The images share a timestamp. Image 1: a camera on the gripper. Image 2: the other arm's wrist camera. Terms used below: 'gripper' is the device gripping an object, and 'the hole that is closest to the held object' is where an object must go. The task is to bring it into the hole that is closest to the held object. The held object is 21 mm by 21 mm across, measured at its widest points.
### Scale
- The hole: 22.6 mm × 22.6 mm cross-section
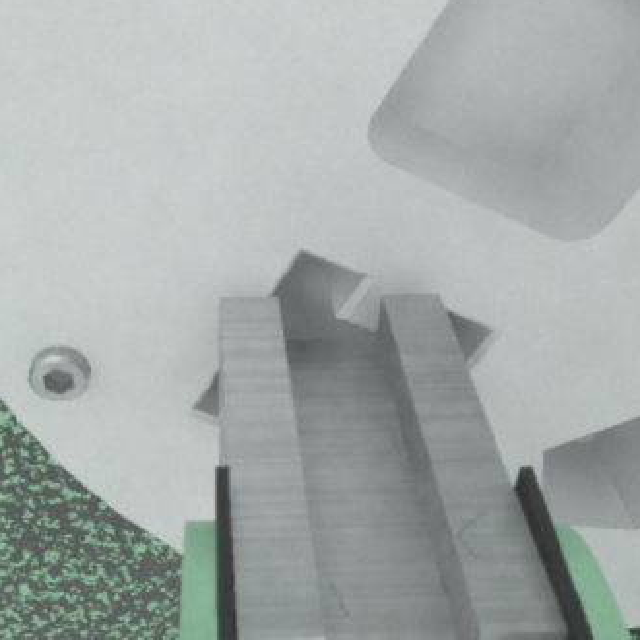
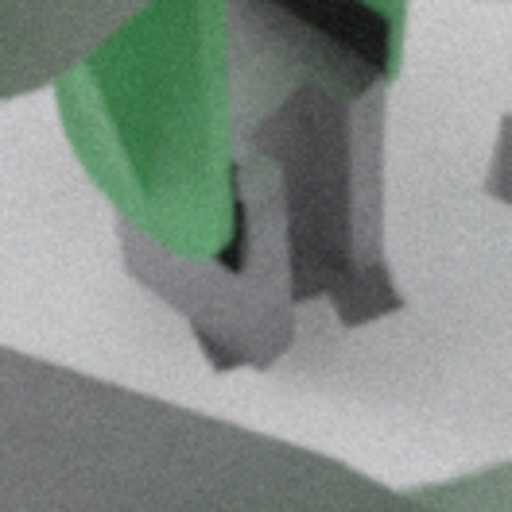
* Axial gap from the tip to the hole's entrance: 1.4 mm
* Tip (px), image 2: (254, 262)
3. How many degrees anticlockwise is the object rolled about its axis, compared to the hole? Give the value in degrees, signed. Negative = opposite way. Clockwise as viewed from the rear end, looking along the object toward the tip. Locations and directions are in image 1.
27
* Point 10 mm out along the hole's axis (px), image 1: (359, 449)
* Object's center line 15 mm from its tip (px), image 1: (345, 500)
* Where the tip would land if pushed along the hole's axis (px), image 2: (255, 269)
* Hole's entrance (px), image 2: (275, 261)
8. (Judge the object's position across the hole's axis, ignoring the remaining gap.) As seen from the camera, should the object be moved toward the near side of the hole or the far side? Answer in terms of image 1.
far
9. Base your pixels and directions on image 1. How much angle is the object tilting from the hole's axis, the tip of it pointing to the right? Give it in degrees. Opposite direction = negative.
1
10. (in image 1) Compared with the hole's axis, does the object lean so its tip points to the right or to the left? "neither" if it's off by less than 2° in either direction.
neither
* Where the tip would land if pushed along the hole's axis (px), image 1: (320, 367)
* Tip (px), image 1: (322, 376)
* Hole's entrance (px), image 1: (341, 374)
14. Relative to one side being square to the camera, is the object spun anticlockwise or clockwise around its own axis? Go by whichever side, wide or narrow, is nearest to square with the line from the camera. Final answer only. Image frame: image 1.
Clockwise
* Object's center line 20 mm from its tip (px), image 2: (245, 161)
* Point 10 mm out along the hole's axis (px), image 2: (270, 211)
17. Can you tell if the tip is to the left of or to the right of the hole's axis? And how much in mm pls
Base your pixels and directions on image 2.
2.4 mm left
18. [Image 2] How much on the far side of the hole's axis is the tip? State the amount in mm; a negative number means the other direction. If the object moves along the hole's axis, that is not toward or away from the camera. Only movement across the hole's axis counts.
-0.8
